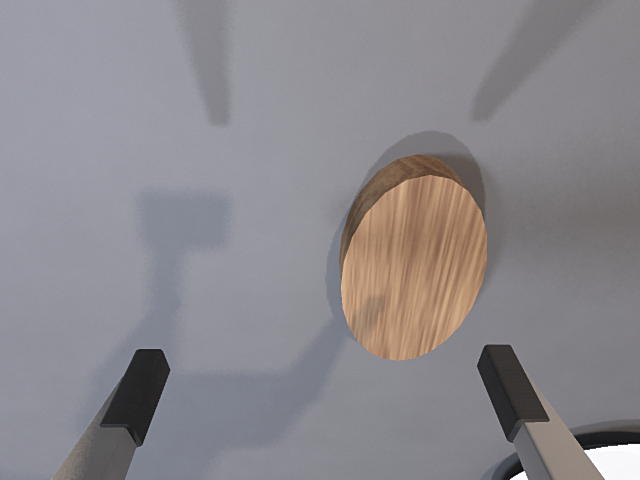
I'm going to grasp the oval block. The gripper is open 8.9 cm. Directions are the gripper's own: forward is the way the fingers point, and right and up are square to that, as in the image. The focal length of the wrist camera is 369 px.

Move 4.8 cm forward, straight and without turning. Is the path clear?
Yes

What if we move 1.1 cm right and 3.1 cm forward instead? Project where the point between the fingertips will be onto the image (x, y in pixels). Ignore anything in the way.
(352, 283)

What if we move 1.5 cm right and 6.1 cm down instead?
(363, 458)

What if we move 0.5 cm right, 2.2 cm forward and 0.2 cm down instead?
(337, 307)

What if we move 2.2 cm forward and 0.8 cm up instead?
(322, 285)
